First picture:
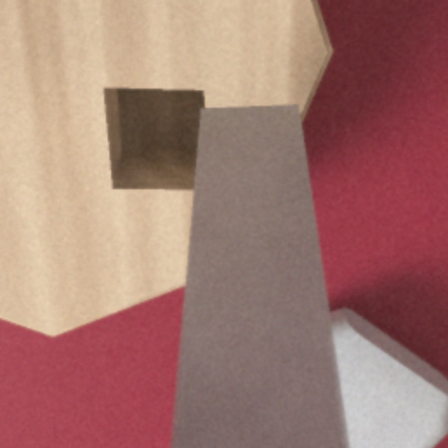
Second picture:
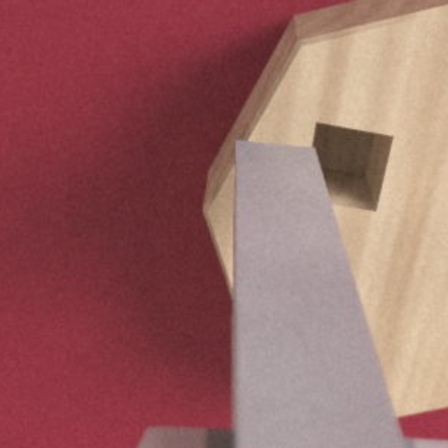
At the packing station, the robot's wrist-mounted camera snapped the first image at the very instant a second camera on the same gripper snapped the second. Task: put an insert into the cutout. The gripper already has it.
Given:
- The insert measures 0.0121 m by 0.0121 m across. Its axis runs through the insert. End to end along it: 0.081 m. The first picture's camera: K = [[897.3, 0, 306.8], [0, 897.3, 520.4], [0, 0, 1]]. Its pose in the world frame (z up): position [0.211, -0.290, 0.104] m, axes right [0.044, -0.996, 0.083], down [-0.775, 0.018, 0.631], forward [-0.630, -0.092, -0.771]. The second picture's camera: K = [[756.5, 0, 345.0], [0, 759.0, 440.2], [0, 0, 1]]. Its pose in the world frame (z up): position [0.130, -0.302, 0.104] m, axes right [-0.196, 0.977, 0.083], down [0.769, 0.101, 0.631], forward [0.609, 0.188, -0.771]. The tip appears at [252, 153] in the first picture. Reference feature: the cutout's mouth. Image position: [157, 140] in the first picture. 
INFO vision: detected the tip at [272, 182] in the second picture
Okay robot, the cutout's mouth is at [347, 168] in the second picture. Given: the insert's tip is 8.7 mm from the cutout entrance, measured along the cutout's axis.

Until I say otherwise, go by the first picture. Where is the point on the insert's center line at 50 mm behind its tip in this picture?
[259, 367]

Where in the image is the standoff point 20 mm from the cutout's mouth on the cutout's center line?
[149, 192]

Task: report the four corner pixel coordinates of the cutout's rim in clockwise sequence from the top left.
[103, 87], [204, 90], [206, 190], [112, 188]

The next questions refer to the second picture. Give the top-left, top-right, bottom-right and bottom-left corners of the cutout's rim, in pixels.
[316, 122], [393, 136], [376, 211], [303, 199]

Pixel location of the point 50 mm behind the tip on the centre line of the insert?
[291, 330]

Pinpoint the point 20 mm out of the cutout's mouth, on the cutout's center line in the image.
[358, 216]

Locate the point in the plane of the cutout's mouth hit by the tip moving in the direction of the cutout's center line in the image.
[272, 163]

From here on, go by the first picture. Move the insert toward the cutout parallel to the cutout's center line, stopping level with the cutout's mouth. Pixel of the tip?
[250, 133]

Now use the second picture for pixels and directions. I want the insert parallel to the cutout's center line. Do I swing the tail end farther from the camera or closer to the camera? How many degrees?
Farther, 3 deg

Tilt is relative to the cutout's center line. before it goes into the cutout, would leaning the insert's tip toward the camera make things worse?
no

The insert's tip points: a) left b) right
a

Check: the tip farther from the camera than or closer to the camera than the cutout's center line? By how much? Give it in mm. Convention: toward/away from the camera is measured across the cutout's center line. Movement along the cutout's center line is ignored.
Closer, 3 mm

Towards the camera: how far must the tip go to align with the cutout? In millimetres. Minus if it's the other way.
-3

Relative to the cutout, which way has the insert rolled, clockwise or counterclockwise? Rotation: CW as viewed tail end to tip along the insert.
Counterclockwise
